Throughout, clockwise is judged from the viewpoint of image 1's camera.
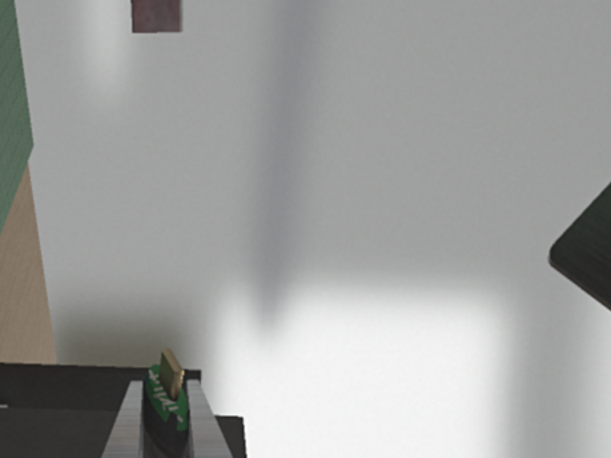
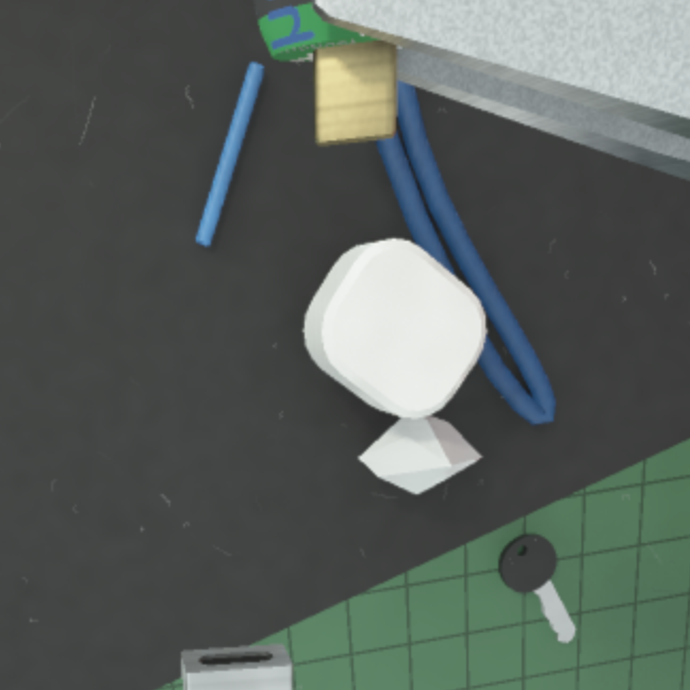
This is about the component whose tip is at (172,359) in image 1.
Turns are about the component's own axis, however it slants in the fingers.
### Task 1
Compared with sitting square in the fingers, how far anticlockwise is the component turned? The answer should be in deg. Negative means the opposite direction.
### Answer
+21
